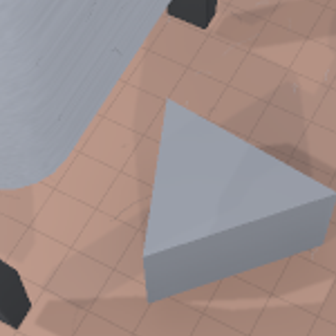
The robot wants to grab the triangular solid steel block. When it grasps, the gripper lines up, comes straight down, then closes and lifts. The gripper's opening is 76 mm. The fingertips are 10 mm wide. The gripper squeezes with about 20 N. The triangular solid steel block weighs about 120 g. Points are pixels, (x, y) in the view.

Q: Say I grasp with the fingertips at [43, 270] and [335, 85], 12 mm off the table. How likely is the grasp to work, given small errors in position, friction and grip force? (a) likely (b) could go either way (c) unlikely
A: b
